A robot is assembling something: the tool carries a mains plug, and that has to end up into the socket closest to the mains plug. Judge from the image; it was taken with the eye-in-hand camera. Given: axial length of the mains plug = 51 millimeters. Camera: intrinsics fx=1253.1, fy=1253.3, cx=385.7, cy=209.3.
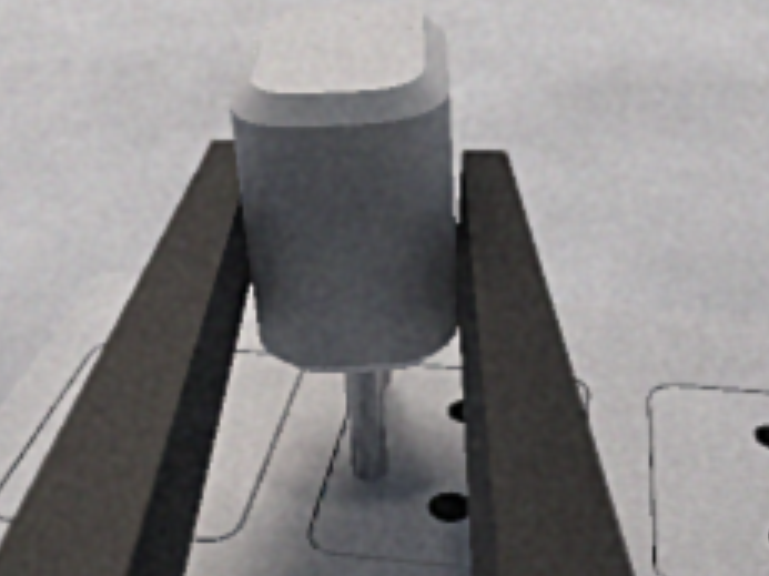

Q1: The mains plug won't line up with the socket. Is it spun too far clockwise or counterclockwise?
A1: It's spun 8° too far counterclockwise.

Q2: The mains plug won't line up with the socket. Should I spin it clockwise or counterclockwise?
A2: Spin it 8° clockwise.

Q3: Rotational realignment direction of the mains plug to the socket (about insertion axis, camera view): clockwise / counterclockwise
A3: clockwise

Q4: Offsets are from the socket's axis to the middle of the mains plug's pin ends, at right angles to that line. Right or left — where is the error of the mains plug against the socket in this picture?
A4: Left

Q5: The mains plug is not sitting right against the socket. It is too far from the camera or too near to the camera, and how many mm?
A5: Too far from the camera, by 6.0 mm.

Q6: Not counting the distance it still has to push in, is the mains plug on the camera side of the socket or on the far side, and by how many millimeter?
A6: On the far side, 6.0 mm.

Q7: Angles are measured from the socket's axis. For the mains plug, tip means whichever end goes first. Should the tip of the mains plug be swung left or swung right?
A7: It should be swung left.

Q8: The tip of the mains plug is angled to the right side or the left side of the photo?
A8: It is angled to the right side.
